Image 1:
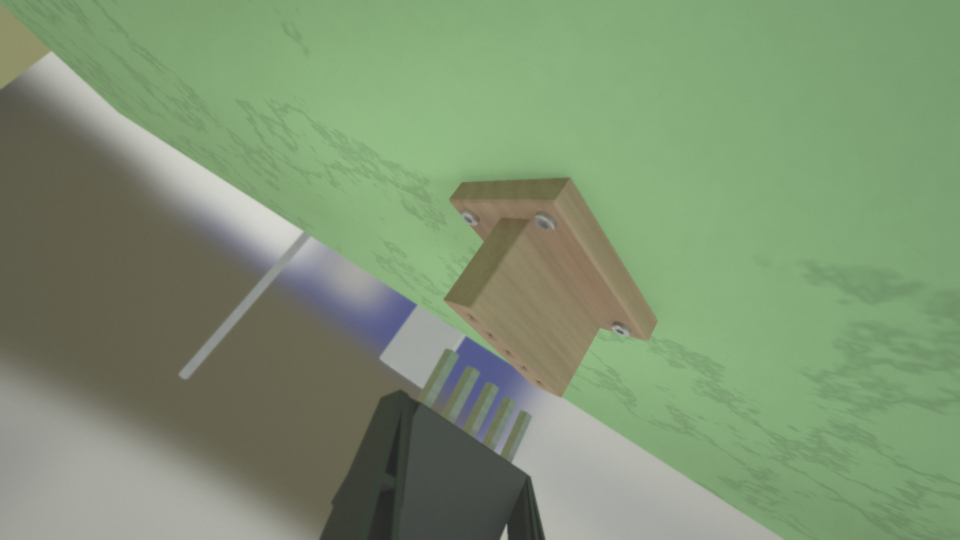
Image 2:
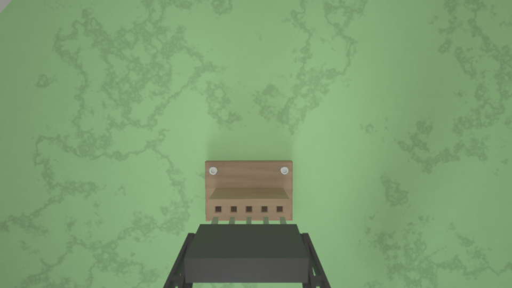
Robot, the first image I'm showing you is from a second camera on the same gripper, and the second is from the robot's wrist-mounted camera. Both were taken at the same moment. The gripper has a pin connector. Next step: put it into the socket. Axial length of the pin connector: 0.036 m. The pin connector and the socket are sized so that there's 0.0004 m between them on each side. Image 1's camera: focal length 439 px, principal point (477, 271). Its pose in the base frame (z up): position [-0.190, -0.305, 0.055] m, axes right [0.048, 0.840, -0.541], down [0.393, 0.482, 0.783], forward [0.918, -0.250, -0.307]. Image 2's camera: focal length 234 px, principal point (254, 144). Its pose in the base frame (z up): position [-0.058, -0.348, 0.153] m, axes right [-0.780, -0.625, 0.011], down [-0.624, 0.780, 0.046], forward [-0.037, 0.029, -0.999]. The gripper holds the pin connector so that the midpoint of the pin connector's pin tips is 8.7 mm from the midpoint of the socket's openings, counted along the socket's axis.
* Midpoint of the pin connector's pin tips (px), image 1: (492, 385)
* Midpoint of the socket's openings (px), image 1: (506, 352)
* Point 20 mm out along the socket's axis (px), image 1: (461, 424)
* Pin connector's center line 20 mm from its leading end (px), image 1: (452, 466)
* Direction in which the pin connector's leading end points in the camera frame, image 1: [0.46, -0.80, 0.39]
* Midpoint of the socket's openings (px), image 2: (249, 209)
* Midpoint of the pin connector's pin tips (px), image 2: (249, 219)
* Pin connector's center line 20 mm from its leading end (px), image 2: (247, 242)
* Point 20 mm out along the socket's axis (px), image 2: (248, 224)
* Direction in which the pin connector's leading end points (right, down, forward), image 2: [0.00, -0.16, 0.99]
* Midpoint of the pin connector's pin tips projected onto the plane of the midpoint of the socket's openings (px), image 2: (249, 213)
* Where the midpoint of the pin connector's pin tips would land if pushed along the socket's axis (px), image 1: (511, 354)
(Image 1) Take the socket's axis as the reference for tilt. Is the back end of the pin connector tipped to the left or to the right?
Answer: right
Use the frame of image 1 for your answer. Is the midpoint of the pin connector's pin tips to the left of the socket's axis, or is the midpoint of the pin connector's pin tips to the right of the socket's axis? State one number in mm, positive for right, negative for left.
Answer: 1.3
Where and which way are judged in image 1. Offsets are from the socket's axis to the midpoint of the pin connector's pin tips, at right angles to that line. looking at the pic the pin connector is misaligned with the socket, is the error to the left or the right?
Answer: to the right
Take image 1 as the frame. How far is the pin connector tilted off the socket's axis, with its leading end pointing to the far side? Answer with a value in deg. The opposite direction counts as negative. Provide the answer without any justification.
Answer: 4
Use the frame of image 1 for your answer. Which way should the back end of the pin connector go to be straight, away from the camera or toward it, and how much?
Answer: Away from the camera, 4 degrees.
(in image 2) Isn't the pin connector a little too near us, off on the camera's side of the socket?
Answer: No
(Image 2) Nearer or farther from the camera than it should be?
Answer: farther
